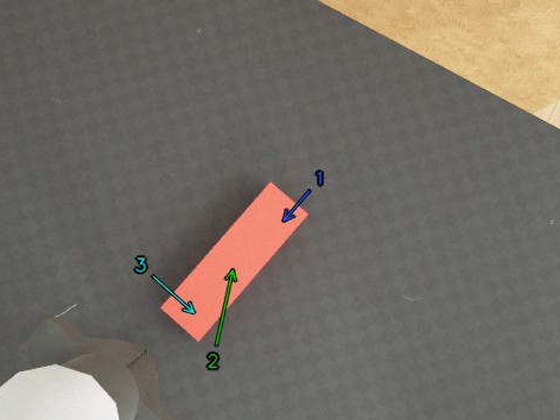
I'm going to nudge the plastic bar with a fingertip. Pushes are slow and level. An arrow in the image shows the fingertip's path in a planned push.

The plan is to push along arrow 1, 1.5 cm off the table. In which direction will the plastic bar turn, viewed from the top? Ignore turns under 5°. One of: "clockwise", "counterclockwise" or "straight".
straight
